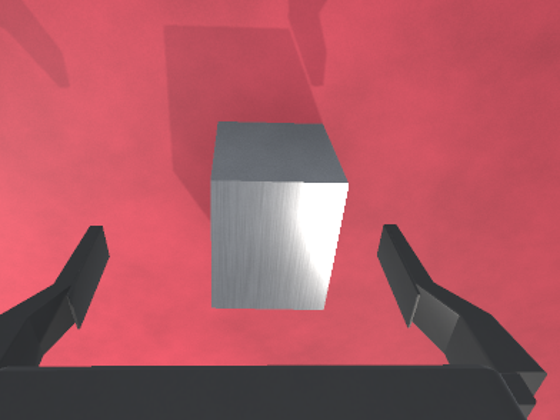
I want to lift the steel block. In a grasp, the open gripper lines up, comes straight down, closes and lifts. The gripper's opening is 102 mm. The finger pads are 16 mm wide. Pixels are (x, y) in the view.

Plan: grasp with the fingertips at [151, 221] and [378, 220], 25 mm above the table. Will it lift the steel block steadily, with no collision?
Yes
